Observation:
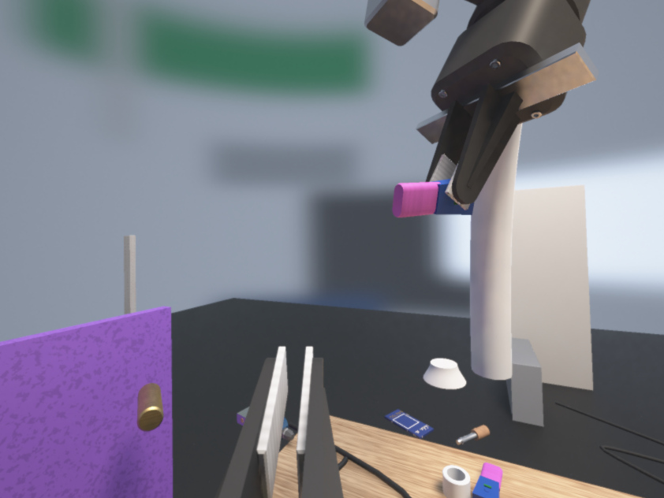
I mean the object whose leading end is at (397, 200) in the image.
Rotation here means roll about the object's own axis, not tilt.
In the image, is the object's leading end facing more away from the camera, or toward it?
Toward
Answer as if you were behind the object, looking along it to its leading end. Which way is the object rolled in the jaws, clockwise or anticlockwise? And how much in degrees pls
Anticlockwise, 17.3 deg
